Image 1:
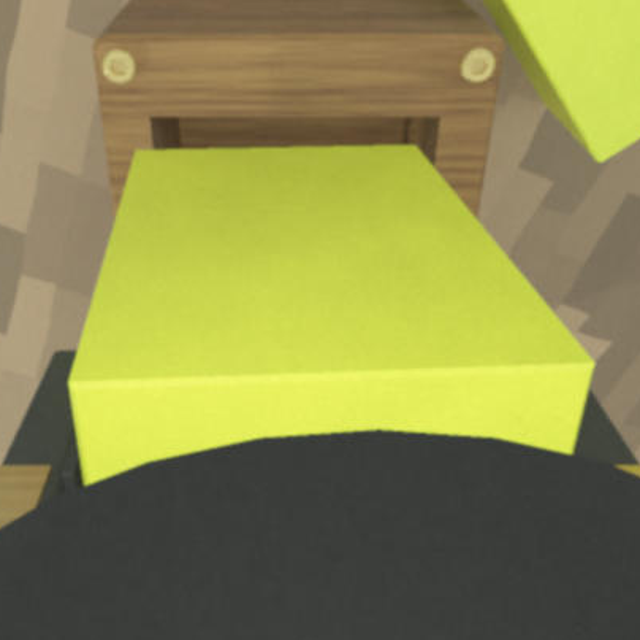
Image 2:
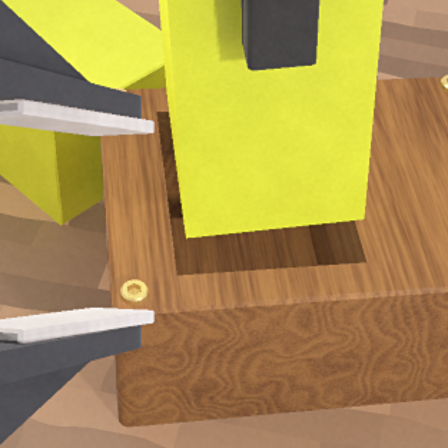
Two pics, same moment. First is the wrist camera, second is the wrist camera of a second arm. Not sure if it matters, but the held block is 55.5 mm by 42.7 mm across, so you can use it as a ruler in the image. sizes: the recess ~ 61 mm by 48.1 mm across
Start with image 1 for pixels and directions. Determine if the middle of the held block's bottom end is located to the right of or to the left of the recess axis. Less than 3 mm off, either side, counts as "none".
Left
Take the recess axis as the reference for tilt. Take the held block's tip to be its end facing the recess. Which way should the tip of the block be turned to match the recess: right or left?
Right
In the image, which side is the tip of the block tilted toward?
Left
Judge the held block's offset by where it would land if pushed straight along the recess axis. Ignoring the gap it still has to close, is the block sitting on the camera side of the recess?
Yes
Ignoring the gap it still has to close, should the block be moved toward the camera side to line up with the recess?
No
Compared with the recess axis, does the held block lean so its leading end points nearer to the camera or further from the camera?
Further
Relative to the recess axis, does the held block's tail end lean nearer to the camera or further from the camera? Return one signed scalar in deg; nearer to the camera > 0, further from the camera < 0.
+4
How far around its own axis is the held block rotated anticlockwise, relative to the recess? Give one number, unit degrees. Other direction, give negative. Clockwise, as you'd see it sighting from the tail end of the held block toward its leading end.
0
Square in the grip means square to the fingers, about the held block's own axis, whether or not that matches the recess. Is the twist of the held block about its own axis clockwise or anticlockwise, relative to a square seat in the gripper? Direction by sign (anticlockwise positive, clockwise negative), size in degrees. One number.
0
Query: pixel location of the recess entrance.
[293, 221]
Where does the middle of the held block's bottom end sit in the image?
[276, 246]
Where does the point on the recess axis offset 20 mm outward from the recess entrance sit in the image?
[294, 263]
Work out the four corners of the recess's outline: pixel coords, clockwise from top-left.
[149, 116], [440, 116], [417, 311], [167, 310]
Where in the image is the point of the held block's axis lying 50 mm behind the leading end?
[300, 374]
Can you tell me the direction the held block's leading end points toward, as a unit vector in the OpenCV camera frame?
[-0.07, -0.49, 0.87]
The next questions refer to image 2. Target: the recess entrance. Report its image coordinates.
[255, 182]
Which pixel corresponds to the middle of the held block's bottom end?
[258, 156]
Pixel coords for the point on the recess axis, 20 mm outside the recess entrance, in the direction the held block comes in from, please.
[260, 127]
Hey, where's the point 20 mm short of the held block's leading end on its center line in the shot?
[258, 93]
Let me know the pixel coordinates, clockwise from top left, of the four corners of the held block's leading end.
[169, 102], [318, 88], [361, 219], [188, 237]
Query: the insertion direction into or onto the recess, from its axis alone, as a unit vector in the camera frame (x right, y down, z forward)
[-0.07, 0.68, 0.73]
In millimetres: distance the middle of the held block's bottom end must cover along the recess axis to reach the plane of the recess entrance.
13 mm
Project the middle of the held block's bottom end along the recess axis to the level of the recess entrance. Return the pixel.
[255, 192]
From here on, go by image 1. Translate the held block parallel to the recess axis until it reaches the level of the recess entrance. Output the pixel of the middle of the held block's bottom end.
[276, 219]
